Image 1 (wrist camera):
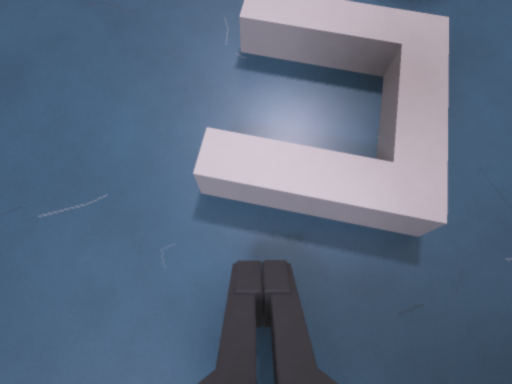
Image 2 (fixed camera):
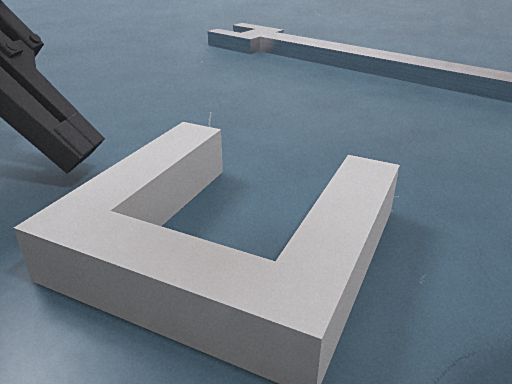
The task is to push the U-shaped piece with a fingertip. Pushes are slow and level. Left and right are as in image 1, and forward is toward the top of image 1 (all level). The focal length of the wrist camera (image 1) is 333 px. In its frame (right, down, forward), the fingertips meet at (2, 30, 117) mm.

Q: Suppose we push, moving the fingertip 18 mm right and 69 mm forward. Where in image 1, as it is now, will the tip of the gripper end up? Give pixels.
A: (302, 109)

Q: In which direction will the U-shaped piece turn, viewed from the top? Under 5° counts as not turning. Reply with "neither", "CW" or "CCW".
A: CW

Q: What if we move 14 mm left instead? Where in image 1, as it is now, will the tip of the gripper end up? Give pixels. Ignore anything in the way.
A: (222, 277)
